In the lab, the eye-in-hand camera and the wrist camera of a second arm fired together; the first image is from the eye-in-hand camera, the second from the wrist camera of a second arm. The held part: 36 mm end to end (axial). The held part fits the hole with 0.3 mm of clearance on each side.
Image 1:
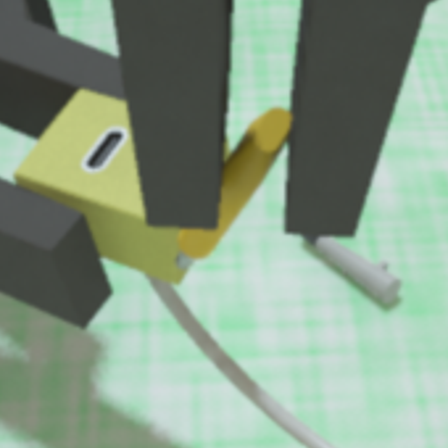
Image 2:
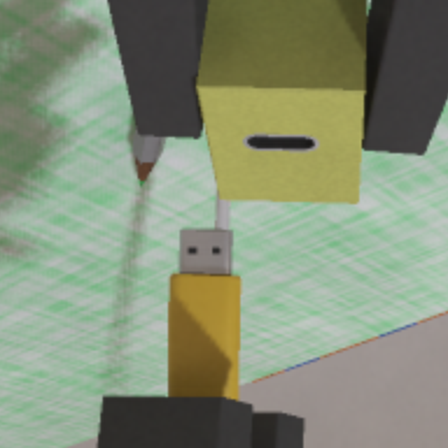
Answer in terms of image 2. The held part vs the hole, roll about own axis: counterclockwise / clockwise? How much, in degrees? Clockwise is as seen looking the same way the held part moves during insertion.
Counterclockwise, 2°
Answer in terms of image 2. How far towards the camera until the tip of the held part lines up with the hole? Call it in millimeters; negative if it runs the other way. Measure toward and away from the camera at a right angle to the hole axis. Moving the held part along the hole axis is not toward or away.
+25.1
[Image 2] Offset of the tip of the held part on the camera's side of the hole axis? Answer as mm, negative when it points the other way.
-25.1
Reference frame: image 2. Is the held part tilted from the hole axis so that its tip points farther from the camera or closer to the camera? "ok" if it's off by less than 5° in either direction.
Closer
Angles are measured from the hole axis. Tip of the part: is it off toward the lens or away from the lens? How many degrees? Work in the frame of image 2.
Toward the lens, 27°
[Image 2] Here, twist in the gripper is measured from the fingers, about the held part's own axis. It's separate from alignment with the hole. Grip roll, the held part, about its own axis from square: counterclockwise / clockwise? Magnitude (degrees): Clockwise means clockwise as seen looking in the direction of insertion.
Clockwise, 24°
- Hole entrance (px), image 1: [104, 149]
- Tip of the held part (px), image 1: [192, 247]
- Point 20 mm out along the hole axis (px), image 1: [77, 59]
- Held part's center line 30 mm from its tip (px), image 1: [256, 151]
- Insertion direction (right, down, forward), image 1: [0.02, 0.48, 0.88]
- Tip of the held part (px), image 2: [206, 228]
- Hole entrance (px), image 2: [280, 142]
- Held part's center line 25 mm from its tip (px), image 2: [203, 390]
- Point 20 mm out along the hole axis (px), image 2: [271, 281]
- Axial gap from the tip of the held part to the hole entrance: 1.1 mm
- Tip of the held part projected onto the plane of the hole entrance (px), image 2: [207, 222]
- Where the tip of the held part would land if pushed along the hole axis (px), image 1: [193, 251]
